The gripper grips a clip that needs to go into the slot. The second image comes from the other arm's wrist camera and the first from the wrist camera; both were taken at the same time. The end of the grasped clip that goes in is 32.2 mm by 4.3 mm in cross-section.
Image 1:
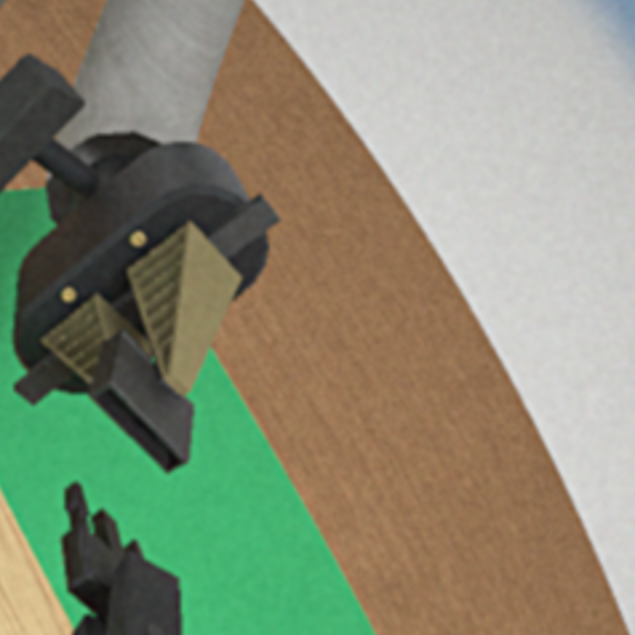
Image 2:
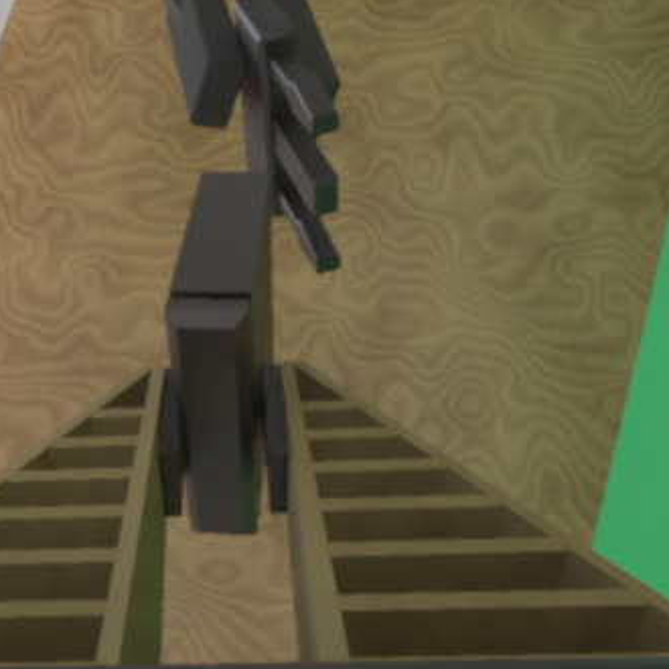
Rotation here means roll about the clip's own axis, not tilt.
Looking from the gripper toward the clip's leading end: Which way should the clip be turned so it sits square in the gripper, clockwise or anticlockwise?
Anticlockwise

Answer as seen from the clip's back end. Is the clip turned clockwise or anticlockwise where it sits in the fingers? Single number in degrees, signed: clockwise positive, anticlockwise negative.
20.9

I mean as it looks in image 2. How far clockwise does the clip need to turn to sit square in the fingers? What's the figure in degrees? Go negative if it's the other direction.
20.9
